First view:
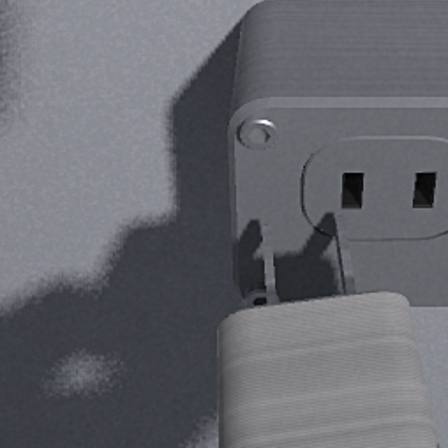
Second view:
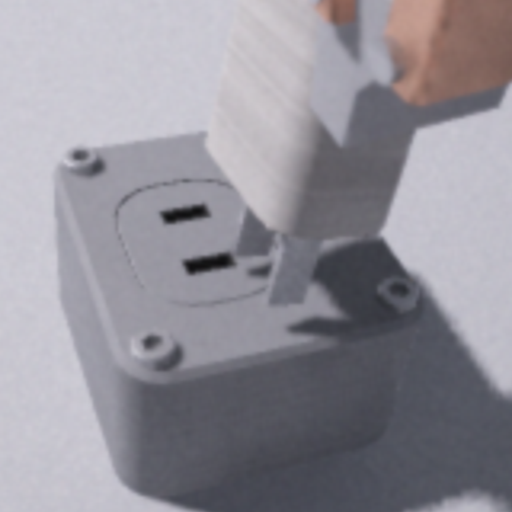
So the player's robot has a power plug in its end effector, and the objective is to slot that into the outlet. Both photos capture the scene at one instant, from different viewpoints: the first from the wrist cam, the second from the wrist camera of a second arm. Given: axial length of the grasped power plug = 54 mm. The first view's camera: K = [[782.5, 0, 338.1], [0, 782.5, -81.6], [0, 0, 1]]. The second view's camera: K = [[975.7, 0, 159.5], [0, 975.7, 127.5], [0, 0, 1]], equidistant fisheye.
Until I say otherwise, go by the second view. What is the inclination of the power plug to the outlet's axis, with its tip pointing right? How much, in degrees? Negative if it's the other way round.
-7
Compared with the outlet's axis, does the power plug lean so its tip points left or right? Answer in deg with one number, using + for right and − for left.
-7
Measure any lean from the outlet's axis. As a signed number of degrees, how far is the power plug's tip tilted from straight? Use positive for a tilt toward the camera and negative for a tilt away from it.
+10°
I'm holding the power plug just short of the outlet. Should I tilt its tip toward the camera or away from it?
Away from the camera.
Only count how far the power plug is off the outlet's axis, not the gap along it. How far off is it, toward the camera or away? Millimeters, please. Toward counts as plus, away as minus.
+11 mm
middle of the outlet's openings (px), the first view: x=388, y=190
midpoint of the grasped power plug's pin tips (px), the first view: x=303, y=229
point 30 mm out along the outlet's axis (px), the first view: x=409, y=351
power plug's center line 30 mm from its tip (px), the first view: x=324, y=419
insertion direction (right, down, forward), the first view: [-0.04, -0.44, 0.90]
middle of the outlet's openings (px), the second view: x=197, y=237
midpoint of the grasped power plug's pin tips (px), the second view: x=265, y=278
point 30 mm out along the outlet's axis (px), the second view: x=207, y=85
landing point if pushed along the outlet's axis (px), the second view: x=263, y=291
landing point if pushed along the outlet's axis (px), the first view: x=303, y=216
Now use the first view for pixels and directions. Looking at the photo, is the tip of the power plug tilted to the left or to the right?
To the left.
